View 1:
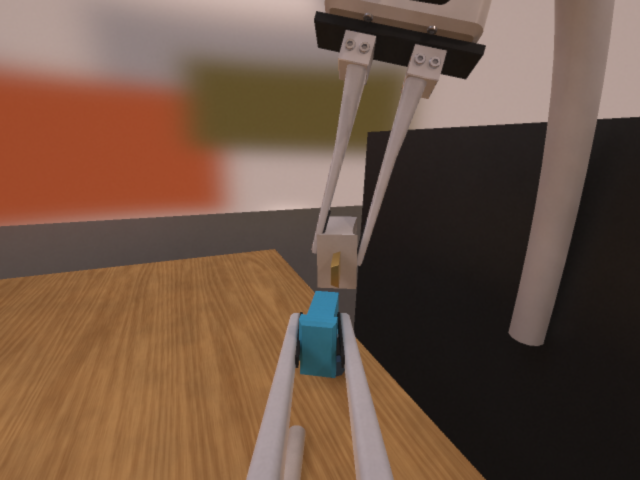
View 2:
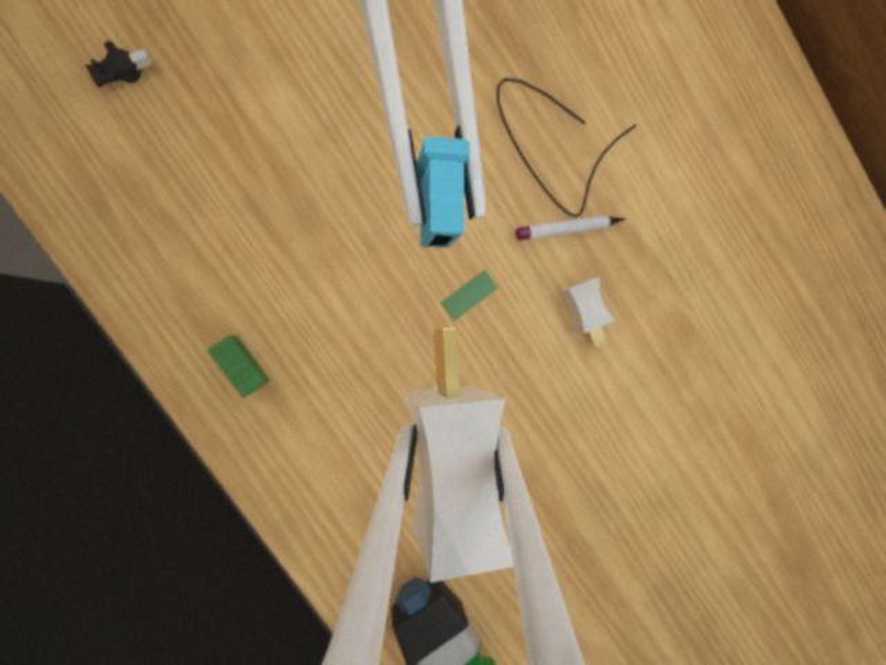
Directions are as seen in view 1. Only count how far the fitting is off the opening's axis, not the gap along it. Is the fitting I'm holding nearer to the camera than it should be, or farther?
It's nearer than it should be.
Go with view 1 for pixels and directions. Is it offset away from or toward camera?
Toward
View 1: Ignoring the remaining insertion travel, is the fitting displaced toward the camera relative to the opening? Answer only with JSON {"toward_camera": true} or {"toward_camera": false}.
{"toward_camera": true}
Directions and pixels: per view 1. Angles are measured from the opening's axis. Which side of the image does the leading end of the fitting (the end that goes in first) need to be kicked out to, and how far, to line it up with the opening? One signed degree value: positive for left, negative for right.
3°
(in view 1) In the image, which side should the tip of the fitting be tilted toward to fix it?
Left
